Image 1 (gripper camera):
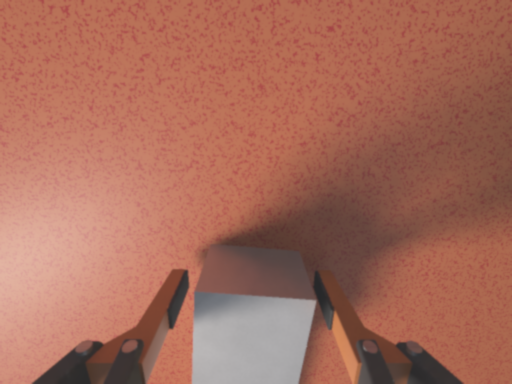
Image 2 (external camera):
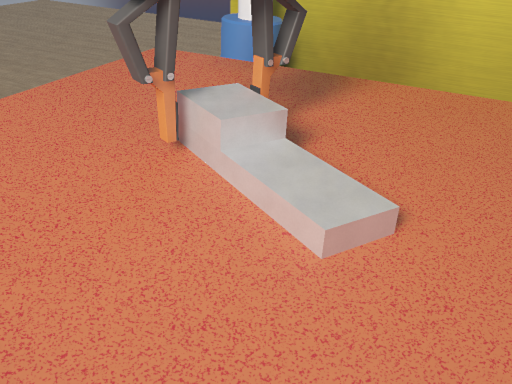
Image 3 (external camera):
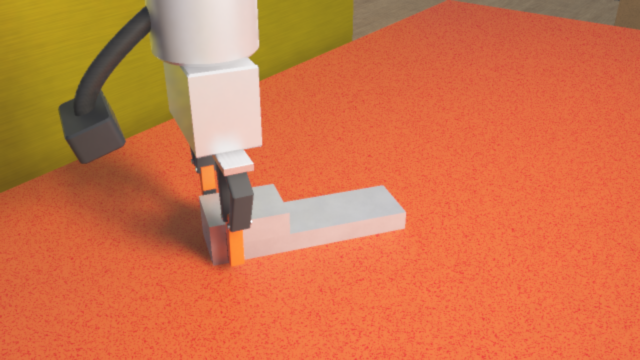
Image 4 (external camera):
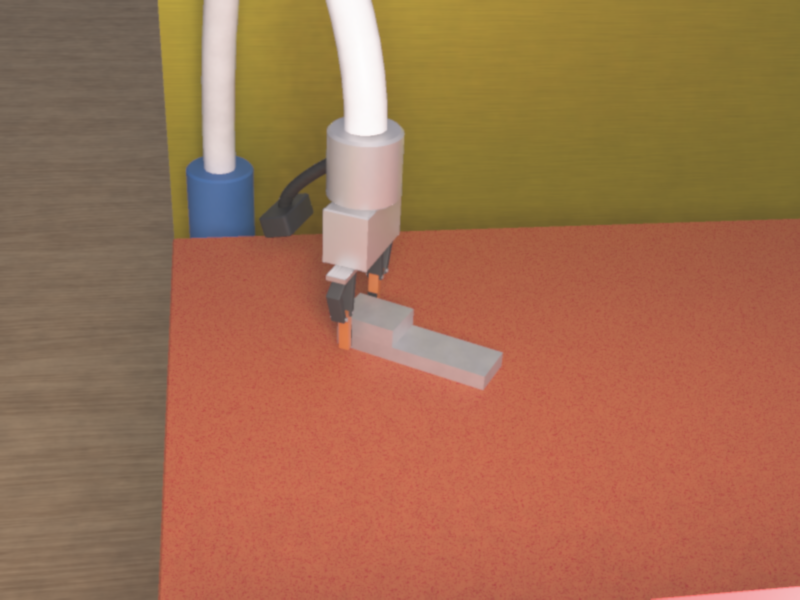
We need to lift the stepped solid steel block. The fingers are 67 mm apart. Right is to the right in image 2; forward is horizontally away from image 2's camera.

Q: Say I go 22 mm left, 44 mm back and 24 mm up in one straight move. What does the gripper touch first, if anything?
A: The stepped solid steel block
